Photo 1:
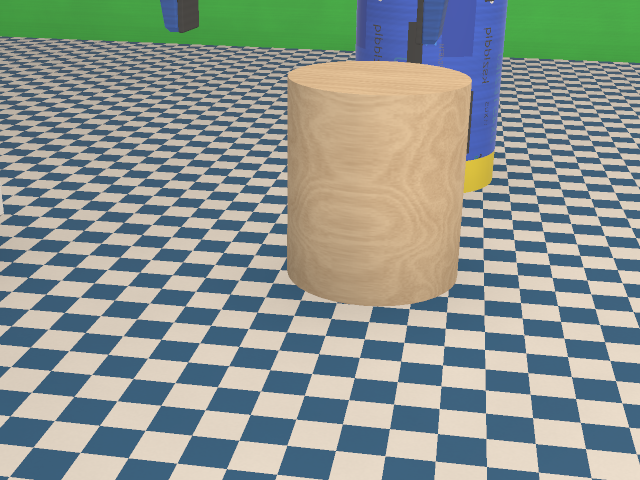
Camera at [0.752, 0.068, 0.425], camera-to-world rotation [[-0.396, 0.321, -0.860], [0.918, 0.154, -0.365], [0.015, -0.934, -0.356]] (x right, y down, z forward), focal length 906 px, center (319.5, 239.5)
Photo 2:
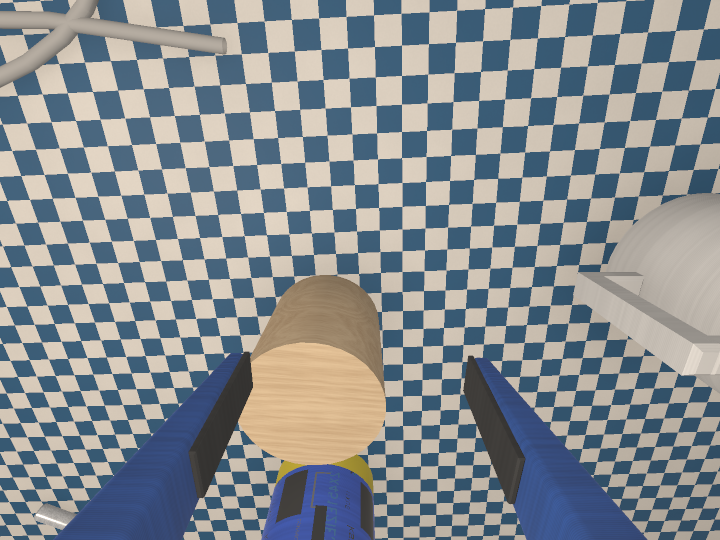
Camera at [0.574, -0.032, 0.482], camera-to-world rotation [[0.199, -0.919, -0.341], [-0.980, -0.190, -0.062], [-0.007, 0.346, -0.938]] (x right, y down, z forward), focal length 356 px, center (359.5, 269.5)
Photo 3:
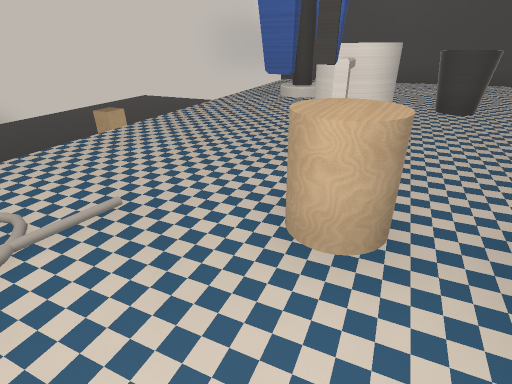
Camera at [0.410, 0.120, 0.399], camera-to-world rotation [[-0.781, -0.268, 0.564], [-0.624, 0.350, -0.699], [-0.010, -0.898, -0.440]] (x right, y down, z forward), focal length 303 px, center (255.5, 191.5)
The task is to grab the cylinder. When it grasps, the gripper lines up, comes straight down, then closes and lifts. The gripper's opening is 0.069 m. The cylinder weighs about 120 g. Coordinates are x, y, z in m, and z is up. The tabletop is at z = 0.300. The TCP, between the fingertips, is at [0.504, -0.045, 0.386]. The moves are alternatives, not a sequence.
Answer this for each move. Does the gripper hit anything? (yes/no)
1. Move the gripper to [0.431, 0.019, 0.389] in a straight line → no
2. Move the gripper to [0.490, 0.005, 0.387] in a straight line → no
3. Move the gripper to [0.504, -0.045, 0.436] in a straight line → no
